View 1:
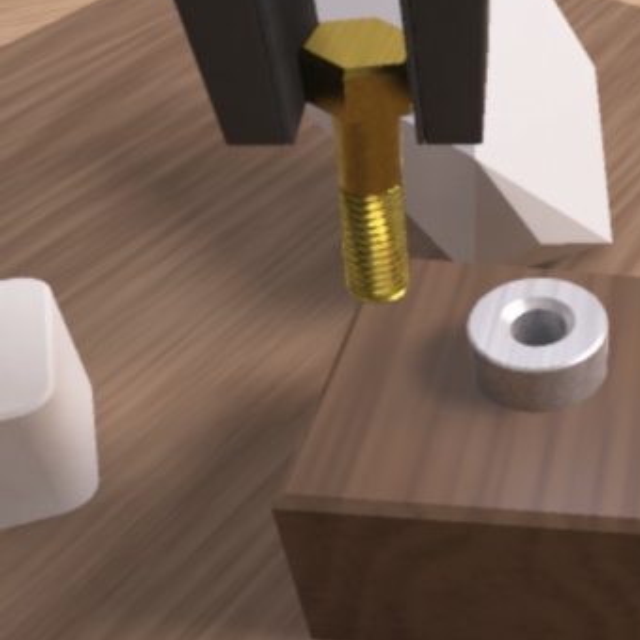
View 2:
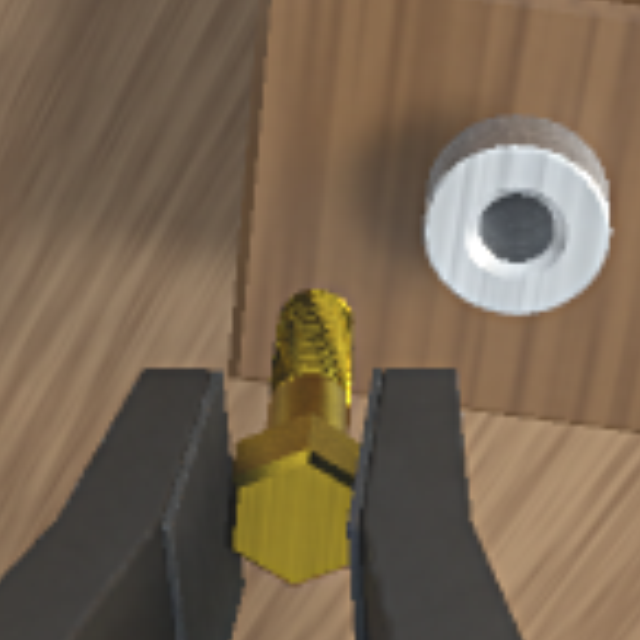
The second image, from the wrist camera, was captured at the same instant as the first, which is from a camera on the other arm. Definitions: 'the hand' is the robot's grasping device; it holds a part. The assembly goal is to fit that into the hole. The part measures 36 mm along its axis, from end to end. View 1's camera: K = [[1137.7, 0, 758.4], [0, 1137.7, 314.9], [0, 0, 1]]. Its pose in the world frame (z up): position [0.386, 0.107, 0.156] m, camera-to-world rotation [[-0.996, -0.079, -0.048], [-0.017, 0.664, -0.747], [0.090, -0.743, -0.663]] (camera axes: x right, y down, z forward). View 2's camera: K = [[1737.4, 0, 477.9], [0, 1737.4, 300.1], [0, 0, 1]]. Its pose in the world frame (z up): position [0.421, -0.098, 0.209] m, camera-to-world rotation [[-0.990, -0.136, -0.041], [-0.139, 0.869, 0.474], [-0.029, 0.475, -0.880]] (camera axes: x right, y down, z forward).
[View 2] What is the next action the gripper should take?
Tilt the part's rear end 4° to the left, pivoting on its tip. Move the part 1.98 cm to the right and 0.75 cm nearer to the camera. Then slide it straight in.
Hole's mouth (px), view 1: [537, 321]
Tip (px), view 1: [377, 286]
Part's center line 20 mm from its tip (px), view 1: [369, 161]
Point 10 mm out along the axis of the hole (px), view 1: [535, 268]
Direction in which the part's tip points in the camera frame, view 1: [-0.16, 0.75, 0.64]
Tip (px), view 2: [315, 321]
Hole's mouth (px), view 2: [516, 233]
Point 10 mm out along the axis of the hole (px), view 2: [515, 277]
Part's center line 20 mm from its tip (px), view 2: [308, 423]
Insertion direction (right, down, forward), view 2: [0.03, -0.47, 0.88]
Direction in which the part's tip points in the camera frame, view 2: [-0.05, -0.47, 0.88]
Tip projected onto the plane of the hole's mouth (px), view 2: [327, 271]
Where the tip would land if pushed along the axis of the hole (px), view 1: [388, 346]
